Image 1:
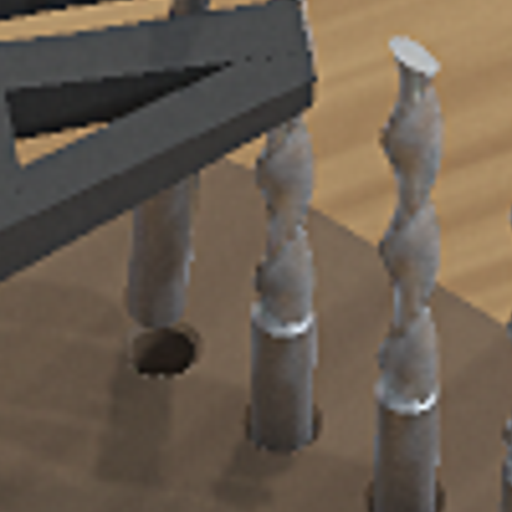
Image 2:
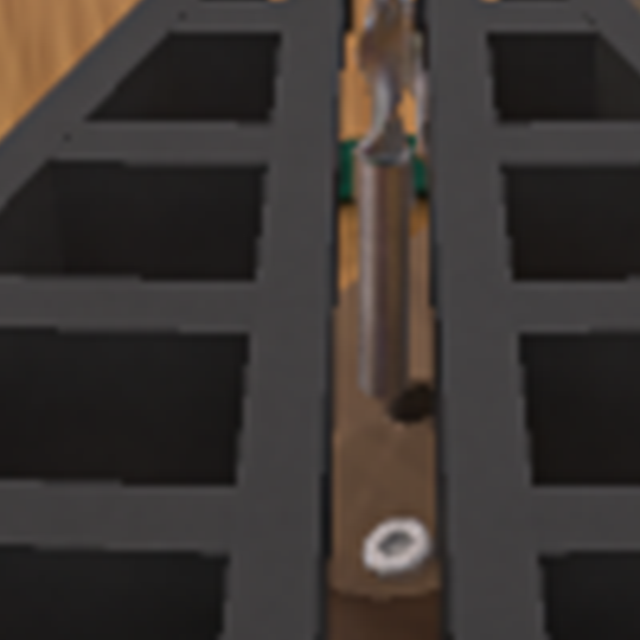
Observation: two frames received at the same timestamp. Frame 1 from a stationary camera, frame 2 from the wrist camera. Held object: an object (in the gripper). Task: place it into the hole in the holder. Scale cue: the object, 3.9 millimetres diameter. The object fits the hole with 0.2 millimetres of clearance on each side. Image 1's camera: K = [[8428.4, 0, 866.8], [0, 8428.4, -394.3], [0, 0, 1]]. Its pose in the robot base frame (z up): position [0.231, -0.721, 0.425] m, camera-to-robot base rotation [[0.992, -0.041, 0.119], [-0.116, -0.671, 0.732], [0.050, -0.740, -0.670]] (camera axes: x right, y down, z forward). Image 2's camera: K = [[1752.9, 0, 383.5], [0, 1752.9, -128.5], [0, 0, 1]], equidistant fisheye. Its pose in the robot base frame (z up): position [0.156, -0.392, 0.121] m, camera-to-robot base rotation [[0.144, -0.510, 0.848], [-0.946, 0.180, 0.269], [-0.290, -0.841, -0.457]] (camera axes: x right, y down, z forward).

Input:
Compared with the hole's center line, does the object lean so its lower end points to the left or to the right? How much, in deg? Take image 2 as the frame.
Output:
16.1 deg left
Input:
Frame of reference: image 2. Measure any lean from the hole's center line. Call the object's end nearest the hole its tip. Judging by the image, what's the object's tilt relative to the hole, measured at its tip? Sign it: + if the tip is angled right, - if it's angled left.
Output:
-16.1°
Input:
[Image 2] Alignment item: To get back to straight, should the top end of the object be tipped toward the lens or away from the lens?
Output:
The top end should be tipped 5.2° away from the lens.
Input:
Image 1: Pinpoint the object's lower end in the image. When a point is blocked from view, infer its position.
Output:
[155, 304]
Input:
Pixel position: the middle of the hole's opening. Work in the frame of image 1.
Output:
[162, 347]
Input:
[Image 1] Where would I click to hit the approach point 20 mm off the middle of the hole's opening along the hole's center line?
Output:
[160, 130]
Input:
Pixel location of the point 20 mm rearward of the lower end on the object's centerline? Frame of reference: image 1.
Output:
[169, 161]
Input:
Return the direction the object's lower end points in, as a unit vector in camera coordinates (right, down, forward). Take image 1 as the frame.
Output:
[-0.12, 0.52, 0.85]
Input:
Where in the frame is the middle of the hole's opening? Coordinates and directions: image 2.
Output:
[412, 400]
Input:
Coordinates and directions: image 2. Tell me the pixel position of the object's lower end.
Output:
[384, 385]
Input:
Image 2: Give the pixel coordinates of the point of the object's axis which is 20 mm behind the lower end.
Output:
[384, 189]
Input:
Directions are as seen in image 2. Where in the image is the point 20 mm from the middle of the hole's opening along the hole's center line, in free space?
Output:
[334, 216]
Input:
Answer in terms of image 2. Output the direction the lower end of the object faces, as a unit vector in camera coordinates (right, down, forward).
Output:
[0.00, 0.87, 0.48]
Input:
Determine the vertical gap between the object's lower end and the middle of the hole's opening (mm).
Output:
2.4
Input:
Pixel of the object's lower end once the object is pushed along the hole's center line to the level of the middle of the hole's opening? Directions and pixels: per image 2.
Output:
[392, 405]
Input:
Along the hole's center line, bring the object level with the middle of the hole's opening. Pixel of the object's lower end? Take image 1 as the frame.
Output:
[155, 330]
